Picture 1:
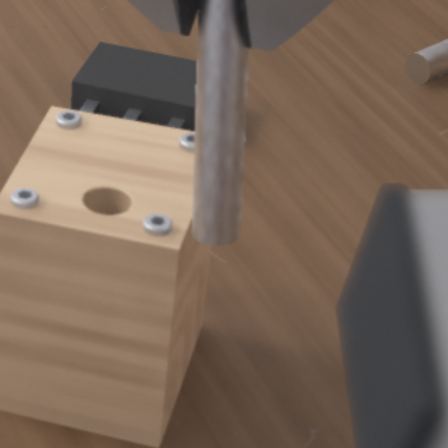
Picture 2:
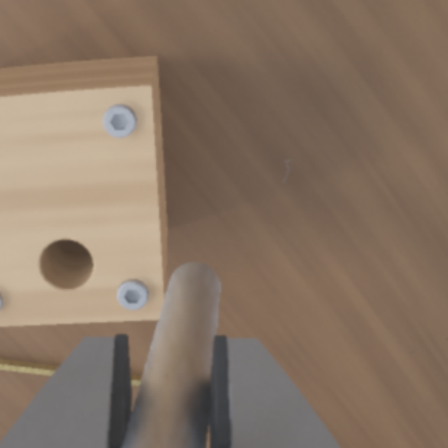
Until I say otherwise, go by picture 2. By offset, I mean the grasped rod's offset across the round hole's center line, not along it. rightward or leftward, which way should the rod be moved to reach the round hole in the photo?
leftward

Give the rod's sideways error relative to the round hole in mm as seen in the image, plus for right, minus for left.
+23.1 mm

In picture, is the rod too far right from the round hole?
Yes

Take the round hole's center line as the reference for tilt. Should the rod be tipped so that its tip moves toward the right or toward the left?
Its tip should move toward the left.

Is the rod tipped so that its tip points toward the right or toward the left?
Its tip points toward the right.

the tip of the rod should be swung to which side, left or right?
left

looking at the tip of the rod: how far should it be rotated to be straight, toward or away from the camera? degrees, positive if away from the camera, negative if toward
-3.8°

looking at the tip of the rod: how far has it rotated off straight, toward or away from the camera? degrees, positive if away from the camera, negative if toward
+3.8°
